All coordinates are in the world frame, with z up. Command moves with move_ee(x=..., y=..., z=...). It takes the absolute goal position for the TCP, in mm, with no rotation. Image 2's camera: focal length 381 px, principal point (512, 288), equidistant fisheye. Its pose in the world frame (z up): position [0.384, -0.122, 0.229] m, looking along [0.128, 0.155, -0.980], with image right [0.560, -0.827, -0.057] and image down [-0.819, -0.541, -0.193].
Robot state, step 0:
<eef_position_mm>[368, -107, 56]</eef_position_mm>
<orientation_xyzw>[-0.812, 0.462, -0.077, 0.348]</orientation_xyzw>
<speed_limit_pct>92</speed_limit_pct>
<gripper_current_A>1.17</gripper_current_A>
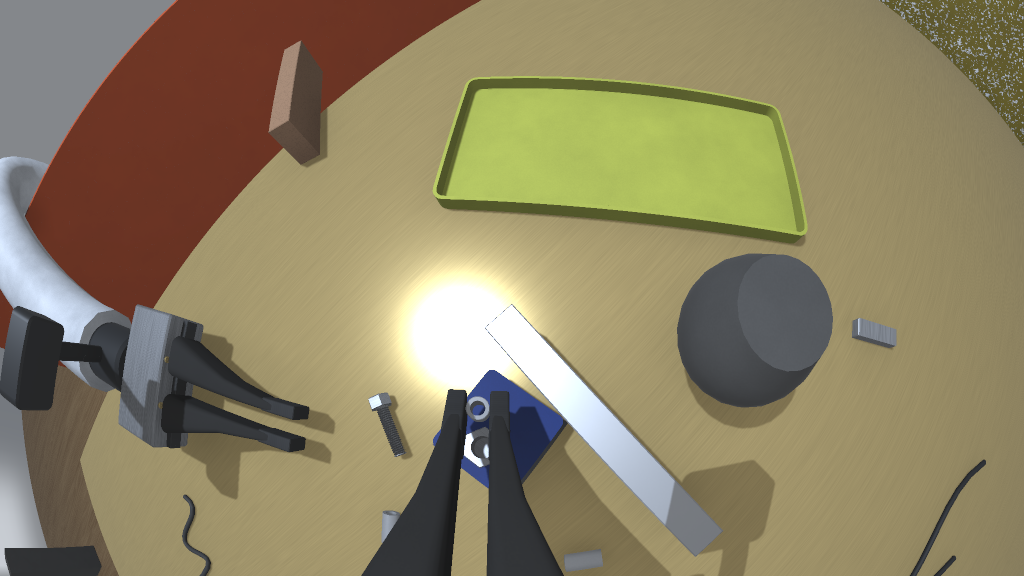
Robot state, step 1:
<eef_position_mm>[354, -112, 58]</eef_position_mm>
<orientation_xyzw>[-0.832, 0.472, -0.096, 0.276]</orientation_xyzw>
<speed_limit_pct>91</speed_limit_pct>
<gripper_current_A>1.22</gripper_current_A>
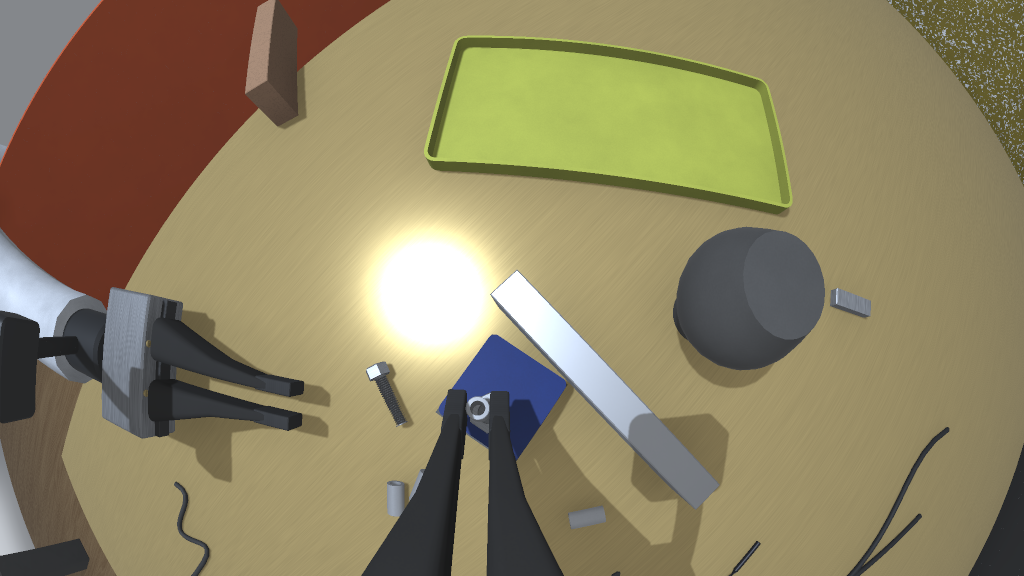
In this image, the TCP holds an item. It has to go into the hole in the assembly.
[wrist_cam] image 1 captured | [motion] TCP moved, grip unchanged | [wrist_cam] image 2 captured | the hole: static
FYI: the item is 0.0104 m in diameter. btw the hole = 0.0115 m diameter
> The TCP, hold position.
move_ee(x=354, y=-112, z=58)
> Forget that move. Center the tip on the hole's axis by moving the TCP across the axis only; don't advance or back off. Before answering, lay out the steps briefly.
Now at [354, -112, 58]
Move by [2, -4, 0]
x: 354 + 2 = 356
y: -112 - 4 = -116
z: 58 + 0 = 58
=> move_ee(x=356, y=-116, z=58)
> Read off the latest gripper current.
1.22 A
